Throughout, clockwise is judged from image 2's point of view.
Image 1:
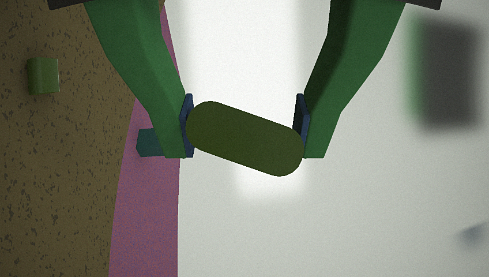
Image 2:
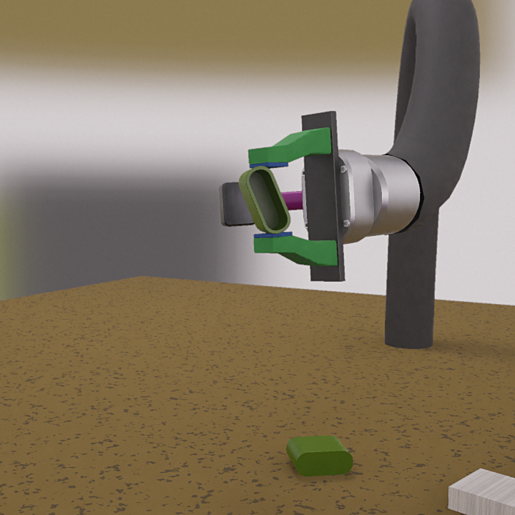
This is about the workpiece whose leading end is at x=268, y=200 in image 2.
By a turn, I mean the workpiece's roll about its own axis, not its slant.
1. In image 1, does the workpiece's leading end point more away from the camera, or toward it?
Away

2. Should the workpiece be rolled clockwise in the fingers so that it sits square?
Yes

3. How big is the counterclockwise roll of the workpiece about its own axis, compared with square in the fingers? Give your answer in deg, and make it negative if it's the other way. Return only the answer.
19.3
